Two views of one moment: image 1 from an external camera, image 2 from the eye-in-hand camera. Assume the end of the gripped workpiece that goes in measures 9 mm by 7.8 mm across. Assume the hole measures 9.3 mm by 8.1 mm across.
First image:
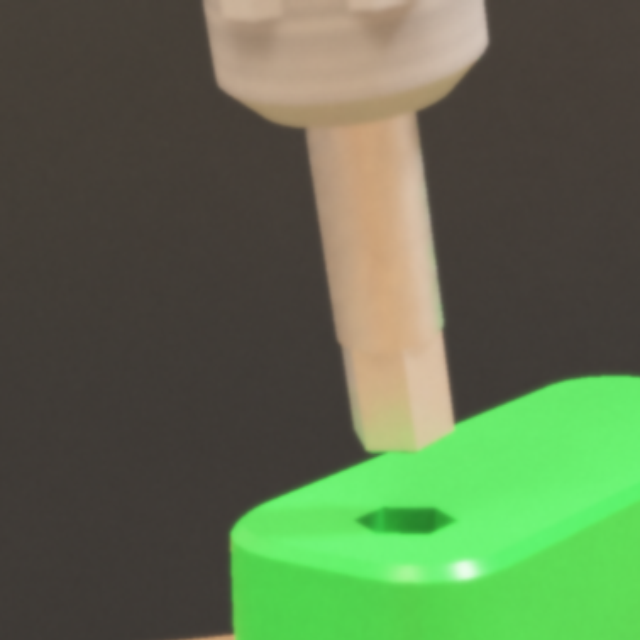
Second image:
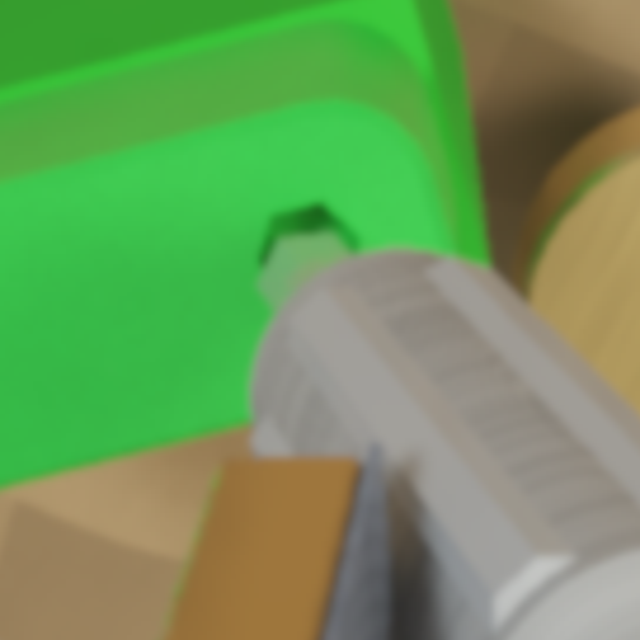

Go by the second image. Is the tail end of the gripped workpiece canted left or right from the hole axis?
Right
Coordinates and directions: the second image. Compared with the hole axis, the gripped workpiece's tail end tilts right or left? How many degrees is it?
12 deg right
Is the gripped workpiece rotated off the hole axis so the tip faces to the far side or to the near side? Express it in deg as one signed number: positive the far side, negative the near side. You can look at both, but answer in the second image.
+5
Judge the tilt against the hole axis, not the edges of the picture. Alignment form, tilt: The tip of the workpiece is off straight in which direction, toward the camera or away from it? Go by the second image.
The tip is off straight by 5° away from the camera.
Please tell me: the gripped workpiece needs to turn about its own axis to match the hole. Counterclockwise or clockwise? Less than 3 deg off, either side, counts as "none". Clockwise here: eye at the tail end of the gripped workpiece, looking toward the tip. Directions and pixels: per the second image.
Counterclockwise
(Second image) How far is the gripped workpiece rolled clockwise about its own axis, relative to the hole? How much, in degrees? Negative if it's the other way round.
+13
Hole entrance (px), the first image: [406, 520]
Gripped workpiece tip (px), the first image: [404, 435]
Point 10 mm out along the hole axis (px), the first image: [404, 409]
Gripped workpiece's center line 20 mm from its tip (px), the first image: [374, 219]
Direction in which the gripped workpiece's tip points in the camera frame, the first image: [0.15, 0.88, 0.46]
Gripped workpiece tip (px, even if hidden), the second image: [308, 278]
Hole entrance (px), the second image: [309, 250]
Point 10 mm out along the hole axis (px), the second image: [307, 287]
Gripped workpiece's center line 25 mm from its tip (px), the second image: [370, 357]
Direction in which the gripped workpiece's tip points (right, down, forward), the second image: [-0.33, -0.33, 0.88]
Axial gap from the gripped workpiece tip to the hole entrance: 7.7 mm
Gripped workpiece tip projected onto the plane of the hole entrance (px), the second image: [309, 250]
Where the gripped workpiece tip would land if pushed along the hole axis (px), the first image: [406, 520]
